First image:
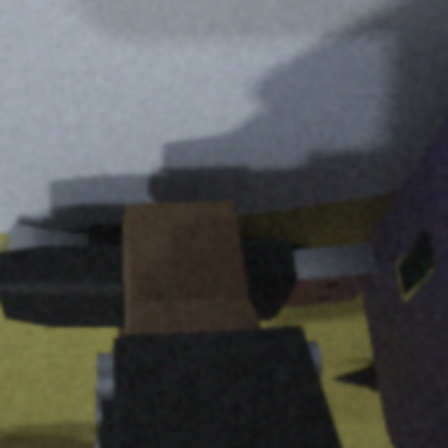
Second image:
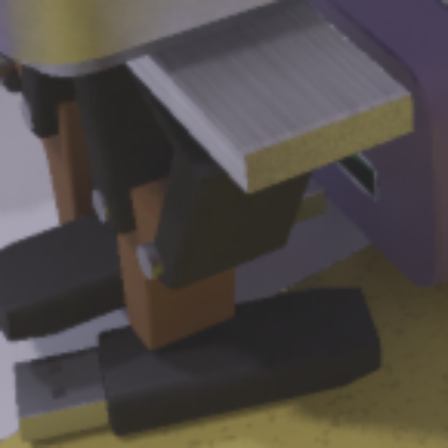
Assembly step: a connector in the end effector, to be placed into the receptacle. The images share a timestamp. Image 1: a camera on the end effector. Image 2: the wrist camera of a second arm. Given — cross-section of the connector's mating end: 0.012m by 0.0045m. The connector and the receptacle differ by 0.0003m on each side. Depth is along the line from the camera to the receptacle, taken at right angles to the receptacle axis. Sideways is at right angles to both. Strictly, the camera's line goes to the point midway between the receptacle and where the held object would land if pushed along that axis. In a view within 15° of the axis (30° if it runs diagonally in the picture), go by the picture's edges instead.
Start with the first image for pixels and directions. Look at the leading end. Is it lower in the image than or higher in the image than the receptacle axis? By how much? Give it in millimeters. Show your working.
Leading end at [363, 272], receptacle at [415, 265]
Gap along the axis ≈ 8.2 mm
Pushed straight in, it lands at [416, 265]
Its miss has a component of 0.2 px down in the image
Scale that way ≈ 6.68 px/mm
Offset = 0.2 / 6.68 = 0.0 mm
Answer: 0.0 mm
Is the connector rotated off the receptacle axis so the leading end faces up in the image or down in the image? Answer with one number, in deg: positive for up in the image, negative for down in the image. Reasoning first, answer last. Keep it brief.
Leading end at [363, 272]
50 mm back along its center line: [4, 286]
If it were straight, that would be at [3, 288]
The difference has a component of 2.0 px up in the image
At about 7.09 px/mm, that's 2.0 / 7.09 = 0.3 mm
Its rear end leans asin(0.3 / 50) = 0° that way
Answer: 0
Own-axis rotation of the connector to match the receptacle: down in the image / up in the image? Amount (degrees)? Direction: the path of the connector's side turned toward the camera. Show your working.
Across its leading end, its midline runs from [360, 258] to [366, 287]
Matched to the receptacle, that would run from [360, 258] to [366, 287]
So it's rolled about 0°
Answer: 0°
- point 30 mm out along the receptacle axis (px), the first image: [212, 286]
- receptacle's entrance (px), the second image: [355, 165]
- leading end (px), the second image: [308, 182]
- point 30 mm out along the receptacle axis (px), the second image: [178, 231]
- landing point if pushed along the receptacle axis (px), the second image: [354, 164]
